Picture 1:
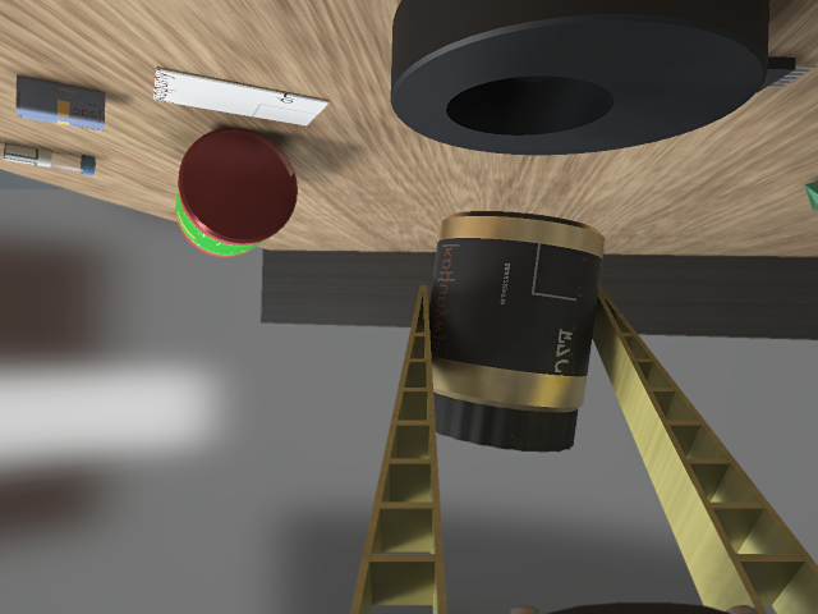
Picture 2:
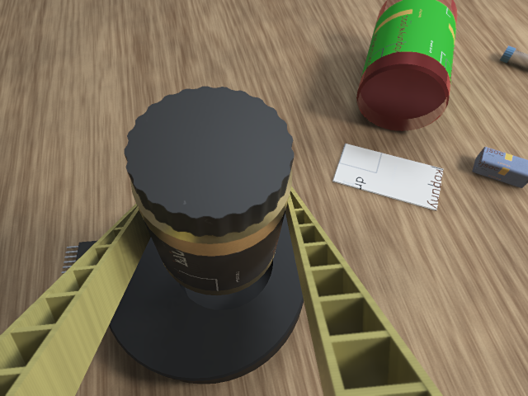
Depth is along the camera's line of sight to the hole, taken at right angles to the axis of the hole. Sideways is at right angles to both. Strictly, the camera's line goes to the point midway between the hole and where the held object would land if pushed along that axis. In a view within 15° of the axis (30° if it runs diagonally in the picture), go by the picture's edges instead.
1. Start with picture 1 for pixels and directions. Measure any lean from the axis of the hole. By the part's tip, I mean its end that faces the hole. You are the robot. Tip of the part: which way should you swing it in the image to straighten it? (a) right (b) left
b
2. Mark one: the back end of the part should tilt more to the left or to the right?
right
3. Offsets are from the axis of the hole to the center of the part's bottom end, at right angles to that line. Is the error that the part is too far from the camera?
No
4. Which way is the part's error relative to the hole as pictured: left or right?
Left
